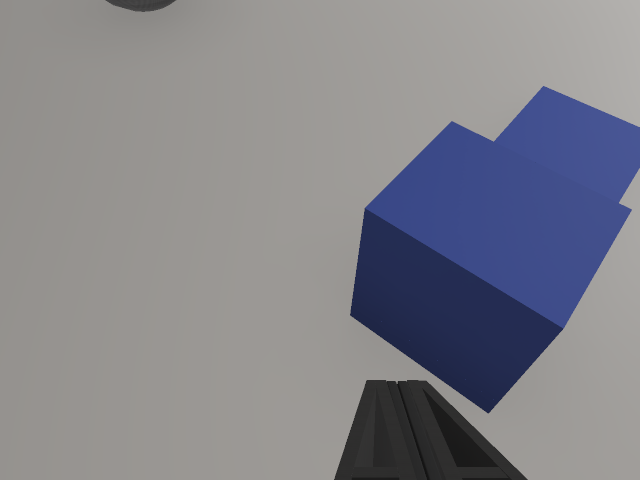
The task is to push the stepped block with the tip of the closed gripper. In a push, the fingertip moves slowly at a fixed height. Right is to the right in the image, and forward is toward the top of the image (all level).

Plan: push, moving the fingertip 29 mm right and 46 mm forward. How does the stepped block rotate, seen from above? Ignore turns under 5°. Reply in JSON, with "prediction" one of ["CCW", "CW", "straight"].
{"prediction": "straight"}

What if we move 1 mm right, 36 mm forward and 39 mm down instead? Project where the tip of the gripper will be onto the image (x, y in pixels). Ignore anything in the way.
(368, 340)

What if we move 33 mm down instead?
(376, 462)

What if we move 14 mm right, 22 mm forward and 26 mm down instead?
(426, 366)

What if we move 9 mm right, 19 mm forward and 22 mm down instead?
(412, 373)

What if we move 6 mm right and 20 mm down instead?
(409, 448)
